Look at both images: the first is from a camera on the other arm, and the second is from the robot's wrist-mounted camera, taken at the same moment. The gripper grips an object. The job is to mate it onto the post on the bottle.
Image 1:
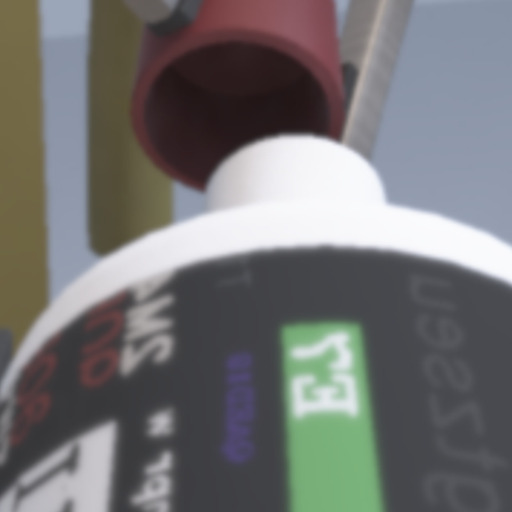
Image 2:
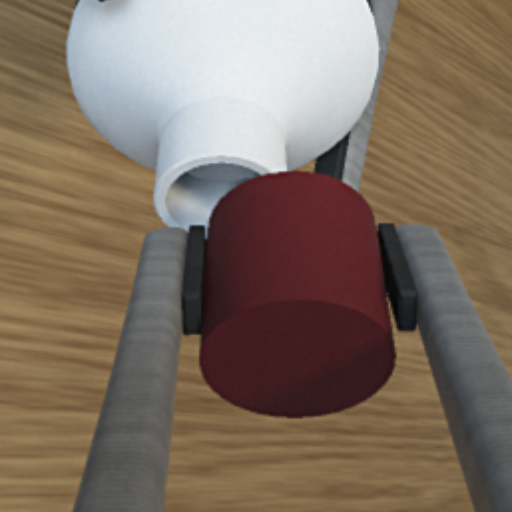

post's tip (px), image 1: x=293, y=205
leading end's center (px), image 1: x=236, y=118
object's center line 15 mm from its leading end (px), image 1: x=240, y=44
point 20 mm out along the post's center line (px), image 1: x=286, y=99
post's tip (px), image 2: x=221, y=202
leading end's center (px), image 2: x=291, y=229
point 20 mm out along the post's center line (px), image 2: x=219, y=315
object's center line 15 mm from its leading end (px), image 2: x=295, y=316
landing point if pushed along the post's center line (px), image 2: x=289, y=201
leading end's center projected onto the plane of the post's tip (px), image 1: x=237, y=149
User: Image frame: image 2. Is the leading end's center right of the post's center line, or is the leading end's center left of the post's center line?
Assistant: right
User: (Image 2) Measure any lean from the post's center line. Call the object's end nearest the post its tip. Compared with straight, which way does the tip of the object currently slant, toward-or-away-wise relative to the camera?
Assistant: Away from the camera
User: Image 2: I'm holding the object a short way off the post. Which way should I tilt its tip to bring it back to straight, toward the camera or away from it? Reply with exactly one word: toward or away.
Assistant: toward
